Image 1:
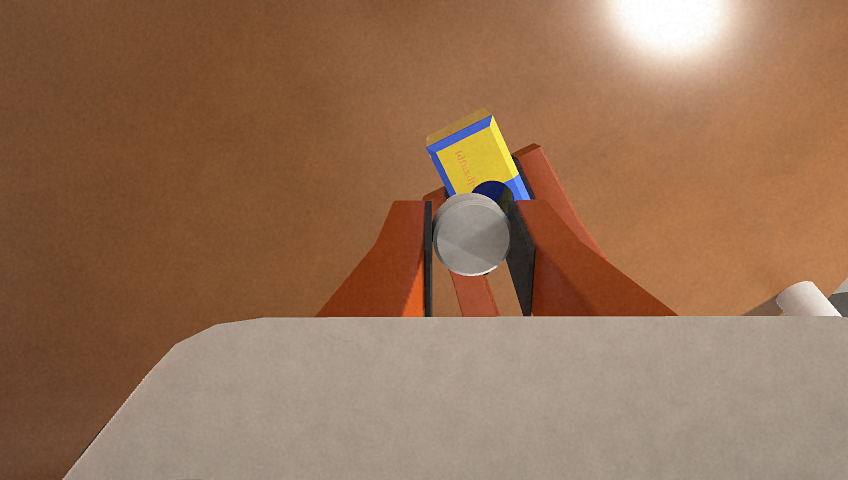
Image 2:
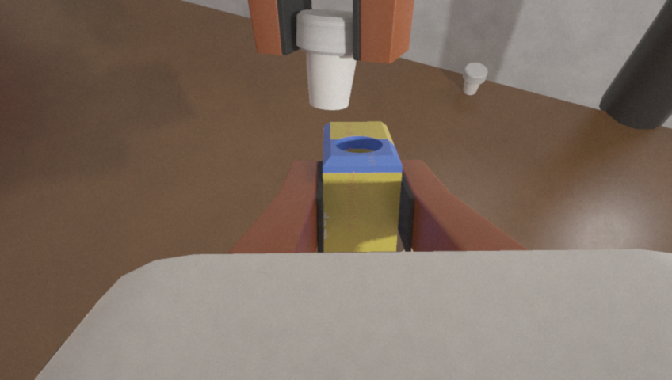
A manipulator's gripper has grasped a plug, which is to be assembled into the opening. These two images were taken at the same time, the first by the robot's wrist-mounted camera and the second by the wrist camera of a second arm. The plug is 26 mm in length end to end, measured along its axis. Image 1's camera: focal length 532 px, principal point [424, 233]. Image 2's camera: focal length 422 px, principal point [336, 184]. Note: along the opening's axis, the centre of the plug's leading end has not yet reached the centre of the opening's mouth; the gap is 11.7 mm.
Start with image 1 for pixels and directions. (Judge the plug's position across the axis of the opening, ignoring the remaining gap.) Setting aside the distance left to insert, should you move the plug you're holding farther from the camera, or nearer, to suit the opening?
Farther
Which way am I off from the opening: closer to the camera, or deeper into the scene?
Closer to the camera.
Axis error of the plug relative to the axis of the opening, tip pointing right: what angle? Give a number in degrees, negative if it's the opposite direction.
-3
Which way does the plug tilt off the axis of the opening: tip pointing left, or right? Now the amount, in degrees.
left, 3 deg
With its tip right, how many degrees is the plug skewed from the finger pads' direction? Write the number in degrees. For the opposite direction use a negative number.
-4
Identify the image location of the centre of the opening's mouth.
[491, 203]
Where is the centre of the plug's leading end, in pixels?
[461, 212]
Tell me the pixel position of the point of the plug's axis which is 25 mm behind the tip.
[472, 238]
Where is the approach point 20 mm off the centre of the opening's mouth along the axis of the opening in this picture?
[498, 220]
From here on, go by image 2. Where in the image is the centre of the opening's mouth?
[358, 144]
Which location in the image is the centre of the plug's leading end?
[328, 103]
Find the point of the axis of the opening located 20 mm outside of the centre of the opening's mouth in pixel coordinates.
[360, 80]
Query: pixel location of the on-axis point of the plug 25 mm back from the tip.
[333, 18]
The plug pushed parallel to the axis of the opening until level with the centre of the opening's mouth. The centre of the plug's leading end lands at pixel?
[329, 139]
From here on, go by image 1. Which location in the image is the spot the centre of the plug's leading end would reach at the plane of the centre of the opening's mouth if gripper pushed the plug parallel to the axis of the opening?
[459, 203]
